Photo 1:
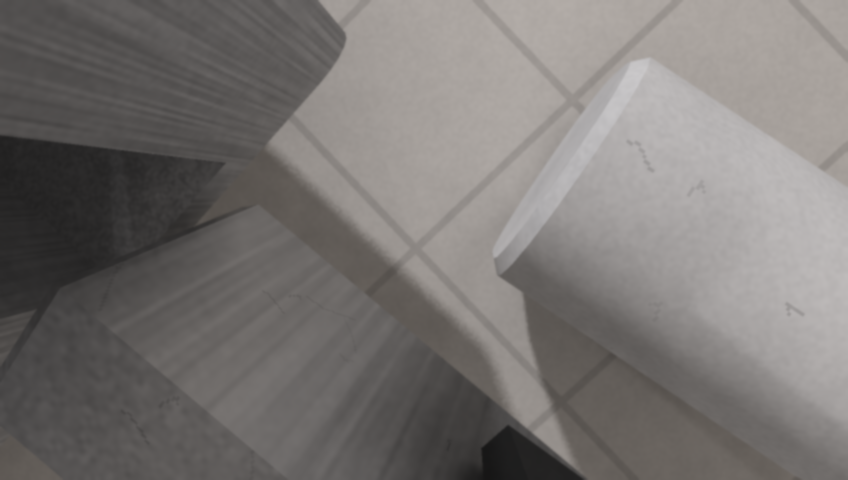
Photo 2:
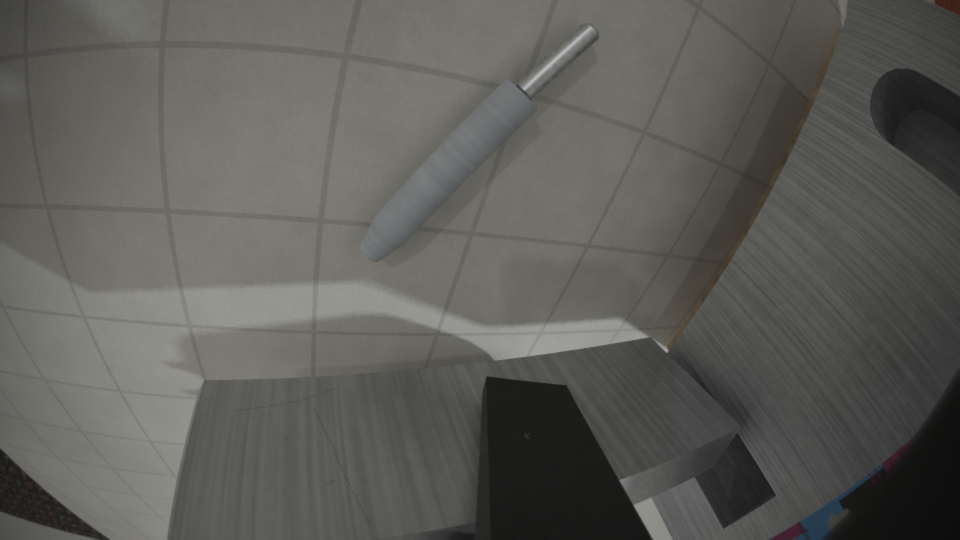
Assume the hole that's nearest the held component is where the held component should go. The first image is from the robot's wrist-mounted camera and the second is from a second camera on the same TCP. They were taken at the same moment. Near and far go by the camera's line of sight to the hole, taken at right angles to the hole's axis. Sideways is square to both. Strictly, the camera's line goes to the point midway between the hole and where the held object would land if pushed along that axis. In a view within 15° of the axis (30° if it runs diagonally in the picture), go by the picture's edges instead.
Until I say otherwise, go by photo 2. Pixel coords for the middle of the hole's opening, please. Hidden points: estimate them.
x=709, y=447

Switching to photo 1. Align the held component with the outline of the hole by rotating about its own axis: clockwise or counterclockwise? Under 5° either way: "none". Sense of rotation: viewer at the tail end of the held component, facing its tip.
clockwise

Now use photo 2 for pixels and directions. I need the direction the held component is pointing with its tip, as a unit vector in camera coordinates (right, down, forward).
[0.94, -0.04, 0.33]

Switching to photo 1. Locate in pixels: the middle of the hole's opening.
x=67, y=237

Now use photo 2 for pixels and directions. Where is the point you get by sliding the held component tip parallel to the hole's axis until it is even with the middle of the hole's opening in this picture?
x=692, y=396

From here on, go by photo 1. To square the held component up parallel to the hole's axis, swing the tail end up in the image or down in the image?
down

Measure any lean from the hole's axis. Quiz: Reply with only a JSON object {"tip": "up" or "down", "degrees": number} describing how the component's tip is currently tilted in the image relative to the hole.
{"tip": "down", "degrees": 3}

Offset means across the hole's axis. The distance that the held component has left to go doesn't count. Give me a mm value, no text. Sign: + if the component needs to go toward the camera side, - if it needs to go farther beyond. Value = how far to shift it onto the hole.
13.8

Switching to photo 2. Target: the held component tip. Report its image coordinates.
x=684, y=398

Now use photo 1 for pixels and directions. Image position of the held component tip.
x=138, y=279

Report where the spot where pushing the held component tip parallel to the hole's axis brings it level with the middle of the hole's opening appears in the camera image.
x=116, y=259

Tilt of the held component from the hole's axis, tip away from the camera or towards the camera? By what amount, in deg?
1° away

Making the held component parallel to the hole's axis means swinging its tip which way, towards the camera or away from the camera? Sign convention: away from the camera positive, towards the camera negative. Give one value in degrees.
-1

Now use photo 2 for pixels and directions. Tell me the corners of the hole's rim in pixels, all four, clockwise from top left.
x=690, y=363, x=776, y=495, x=723, y=528, x=653, y=406

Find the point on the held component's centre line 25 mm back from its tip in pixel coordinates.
x=605, y=423

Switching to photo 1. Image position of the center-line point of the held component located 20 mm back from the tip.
x=291, y=407

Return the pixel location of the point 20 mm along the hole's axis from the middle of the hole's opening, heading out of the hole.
x=246, y=405

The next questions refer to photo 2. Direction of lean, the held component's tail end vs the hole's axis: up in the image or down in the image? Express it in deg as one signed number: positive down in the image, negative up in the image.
1

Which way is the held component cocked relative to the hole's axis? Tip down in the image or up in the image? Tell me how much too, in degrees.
1° up
